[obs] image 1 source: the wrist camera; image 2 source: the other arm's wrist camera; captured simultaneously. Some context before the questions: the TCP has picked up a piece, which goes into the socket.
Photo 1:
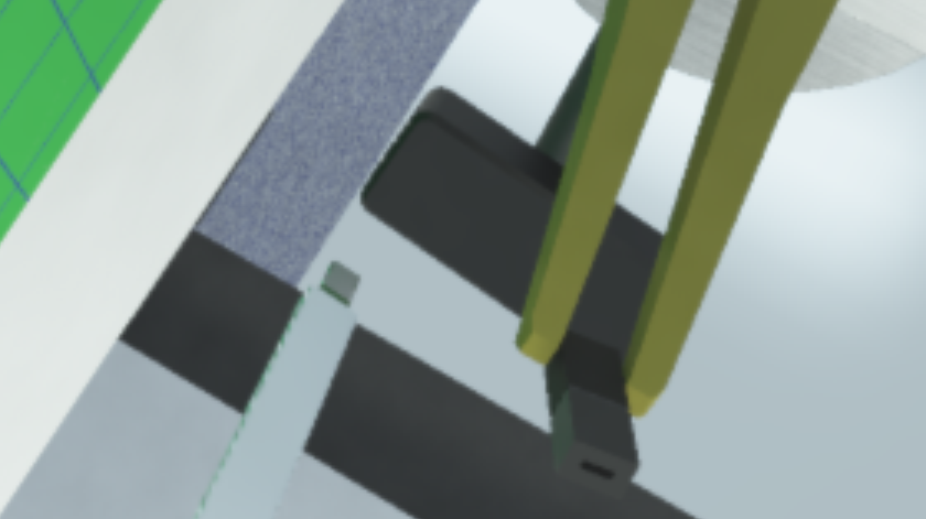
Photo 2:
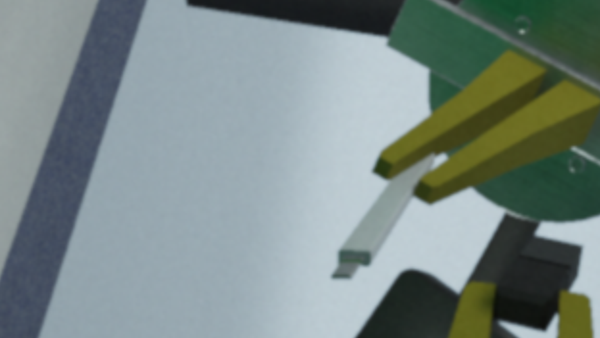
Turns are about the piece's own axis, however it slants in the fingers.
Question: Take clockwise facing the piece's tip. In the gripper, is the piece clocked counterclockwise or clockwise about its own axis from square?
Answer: Counterclockwise
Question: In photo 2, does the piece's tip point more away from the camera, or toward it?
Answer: Toward
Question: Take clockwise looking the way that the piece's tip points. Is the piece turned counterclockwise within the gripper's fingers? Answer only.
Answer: No
